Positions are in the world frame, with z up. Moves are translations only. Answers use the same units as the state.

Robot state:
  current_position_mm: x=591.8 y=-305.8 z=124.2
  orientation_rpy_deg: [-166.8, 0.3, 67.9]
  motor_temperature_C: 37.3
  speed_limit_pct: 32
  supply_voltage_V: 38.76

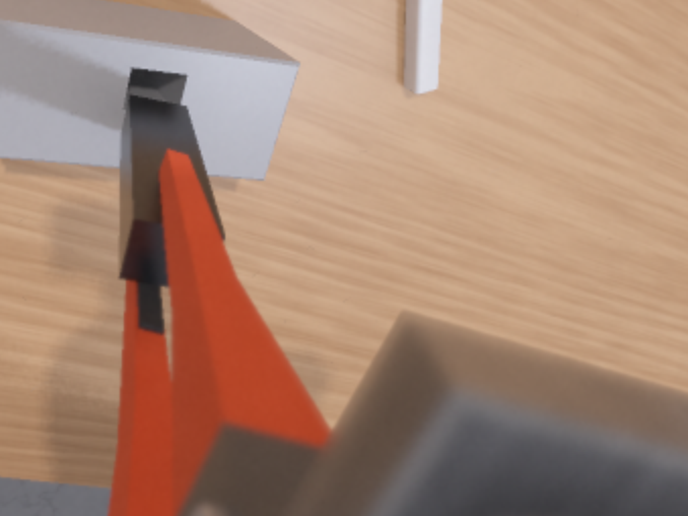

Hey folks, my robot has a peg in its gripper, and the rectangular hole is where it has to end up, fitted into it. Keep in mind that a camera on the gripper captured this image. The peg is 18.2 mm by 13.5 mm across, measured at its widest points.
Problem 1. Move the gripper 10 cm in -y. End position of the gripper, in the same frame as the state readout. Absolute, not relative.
x=591.8 y=-405.8 z=124.2
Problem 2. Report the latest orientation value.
[-166.8, 0.3, 67.9]
